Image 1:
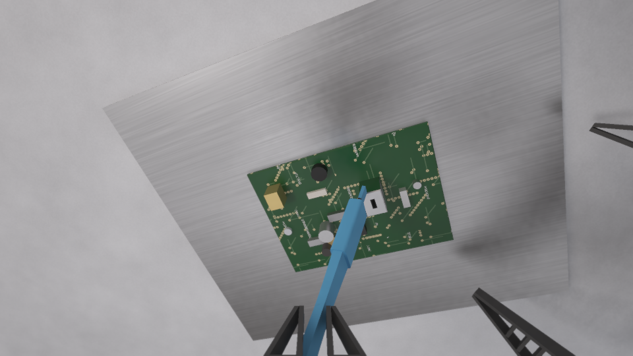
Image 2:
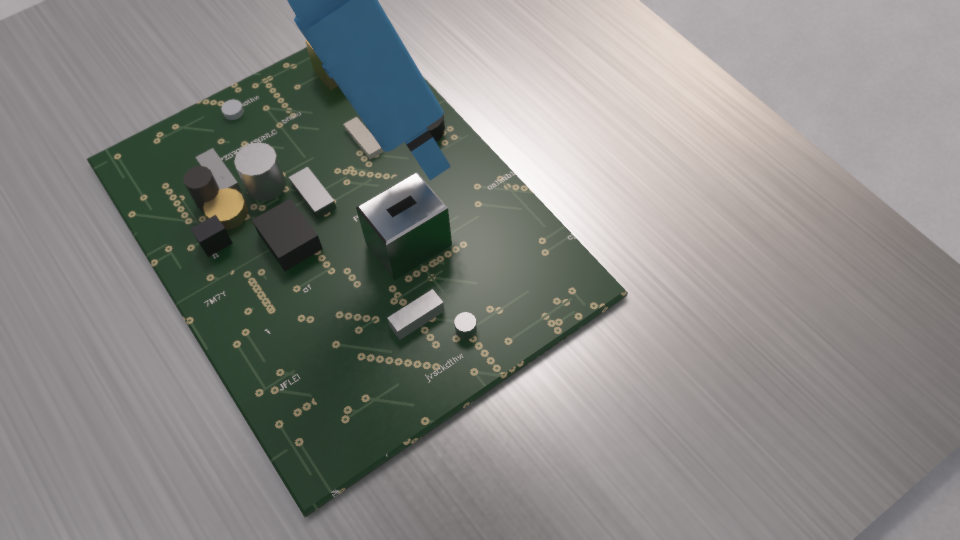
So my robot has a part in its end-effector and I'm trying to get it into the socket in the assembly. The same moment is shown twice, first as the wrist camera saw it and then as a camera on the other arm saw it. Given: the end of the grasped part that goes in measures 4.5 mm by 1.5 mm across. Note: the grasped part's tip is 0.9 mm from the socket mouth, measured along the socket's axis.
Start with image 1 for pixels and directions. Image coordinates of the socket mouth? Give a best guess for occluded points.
(373, 203)
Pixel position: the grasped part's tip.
(364, 189)
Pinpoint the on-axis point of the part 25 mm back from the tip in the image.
(349, 234)
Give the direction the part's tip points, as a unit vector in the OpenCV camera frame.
[0.34, -0.70, 0.63]
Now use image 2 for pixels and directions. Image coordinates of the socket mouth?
(401, 206)
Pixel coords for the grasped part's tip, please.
(439, 171)
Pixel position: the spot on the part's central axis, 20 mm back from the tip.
(384, 87)
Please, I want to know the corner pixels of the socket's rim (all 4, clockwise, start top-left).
(386, 209), (410, 195), (417, 203), (392, 217)
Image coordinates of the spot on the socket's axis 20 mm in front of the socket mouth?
(386, 131)
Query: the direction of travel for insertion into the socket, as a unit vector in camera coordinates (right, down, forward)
[0.03, 0.51, 0.86]
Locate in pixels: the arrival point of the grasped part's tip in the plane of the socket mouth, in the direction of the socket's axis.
(439, 174)
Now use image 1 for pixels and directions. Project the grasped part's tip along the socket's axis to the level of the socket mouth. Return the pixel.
(364, 188)
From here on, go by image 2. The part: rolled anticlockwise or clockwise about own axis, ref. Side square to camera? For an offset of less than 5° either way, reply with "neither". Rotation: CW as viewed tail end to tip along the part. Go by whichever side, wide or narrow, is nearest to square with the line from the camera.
neither
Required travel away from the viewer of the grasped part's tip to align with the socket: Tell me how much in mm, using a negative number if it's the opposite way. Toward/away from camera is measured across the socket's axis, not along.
-6
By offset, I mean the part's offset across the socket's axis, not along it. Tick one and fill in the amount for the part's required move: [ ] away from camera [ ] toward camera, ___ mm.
Toward camera, 6 mm
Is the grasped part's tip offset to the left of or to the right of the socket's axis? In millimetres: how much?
7 mm right
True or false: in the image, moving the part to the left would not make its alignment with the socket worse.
True
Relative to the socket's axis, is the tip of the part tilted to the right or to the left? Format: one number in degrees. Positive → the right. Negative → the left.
20
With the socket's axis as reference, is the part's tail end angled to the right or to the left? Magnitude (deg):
20° left
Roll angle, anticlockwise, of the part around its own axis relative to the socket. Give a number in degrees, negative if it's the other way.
-9
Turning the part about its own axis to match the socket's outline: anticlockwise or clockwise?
Anticlockwise
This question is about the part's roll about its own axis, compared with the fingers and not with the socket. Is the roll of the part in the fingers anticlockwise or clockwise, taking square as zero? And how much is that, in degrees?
16° anticlockwise
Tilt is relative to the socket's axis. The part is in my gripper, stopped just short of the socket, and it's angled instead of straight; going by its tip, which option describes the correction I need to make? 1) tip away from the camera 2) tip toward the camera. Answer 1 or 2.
1
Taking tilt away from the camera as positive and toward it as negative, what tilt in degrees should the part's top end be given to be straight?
-13°
